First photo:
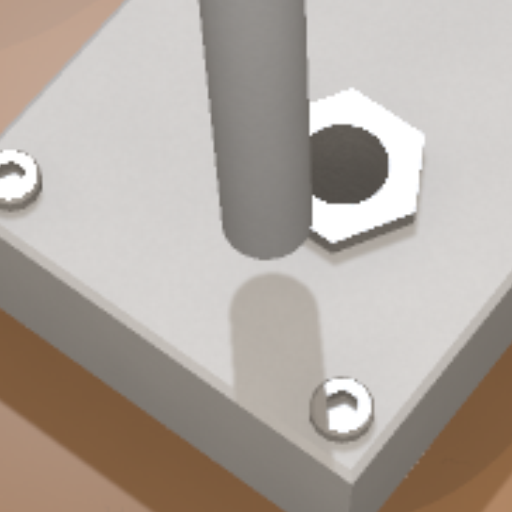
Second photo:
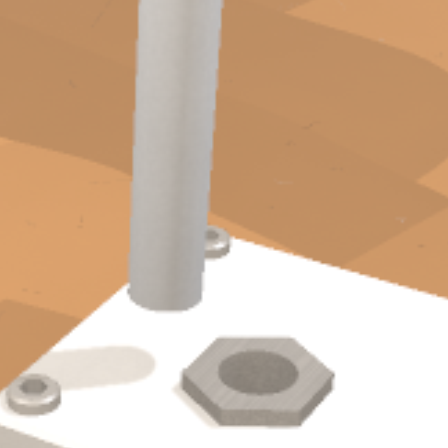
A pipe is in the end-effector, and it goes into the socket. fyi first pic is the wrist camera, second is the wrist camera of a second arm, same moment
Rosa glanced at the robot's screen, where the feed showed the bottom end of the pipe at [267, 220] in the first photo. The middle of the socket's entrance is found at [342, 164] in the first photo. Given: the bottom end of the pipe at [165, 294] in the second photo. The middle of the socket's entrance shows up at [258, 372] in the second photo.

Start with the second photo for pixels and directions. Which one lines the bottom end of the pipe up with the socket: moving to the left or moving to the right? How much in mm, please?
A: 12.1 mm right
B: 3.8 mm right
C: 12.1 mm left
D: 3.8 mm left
A

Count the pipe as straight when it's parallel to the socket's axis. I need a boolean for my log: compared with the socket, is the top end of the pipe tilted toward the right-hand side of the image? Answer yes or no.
yes

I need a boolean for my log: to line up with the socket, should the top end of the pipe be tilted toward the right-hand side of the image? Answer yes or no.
no

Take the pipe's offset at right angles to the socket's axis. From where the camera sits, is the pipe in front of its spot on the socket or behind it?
behind

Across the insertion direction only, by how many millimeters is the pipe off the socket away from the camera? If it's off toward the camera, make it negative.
+6.4 mm

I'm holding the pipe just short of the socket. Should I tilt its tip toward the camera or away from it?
Away from the camera.
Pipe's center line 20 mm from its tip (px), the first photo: [259, 111]
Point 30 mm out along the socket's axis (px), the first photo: [355, 5]
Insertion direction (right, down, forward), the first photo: [0.02, 0.39, 0.92]
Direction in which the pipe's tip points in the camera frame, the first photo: [0.07, 0.43, 0.90]
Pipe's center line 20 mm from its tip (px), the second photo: [172, 148]
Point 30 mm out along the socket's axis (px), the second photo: [269, 157]
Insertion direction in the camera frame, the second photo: [-0.01, 0.78, 0.62]
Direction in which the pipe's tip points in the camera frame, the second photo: [-0.05, 0.81, 0.58]
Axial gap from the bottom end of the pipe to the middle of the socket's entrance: 7.2 mm
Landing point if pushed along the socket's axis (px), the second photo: [164, 342]
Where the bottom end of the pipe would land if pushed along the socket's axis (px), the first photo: [266, 253]

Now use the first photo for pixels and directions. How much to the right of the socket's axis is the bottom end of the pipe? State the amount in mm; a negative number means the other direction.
-7.8

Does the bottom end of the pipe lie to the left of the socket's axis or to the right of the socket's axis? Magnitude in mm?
Left, 7.8 mm
